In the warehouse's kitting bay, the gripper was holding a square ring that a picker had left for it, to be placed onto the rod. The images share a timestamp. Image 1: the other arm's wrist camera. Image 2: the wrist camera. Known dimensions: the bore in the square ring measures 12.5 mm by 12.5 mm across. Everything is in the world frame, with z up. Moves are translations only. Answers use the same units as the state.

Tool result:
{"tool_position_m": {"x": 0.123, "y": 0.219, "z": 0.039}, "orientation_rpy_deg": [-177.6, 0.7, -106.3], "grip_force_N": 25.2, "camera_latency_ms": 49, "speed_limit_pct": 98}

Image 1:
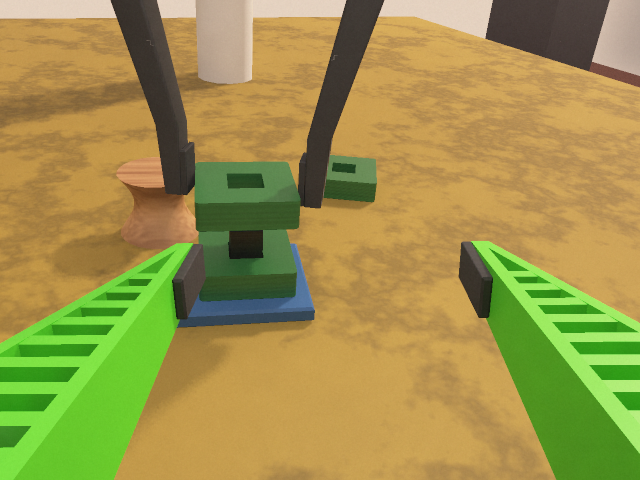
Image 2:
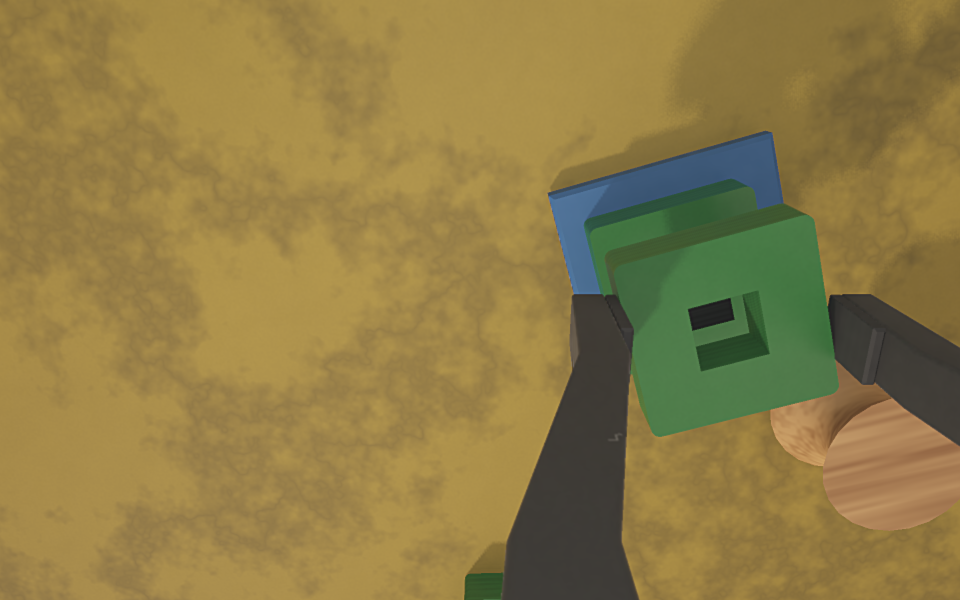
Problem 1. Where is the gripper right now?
{"x": 0.123, "y": 0.219, "z": 0.039}
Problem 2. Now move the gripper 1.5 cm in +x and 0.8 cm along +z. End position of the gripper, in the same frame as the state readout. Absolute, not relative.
{"x": 0.138, "y": 0.219, "z": 0.047}
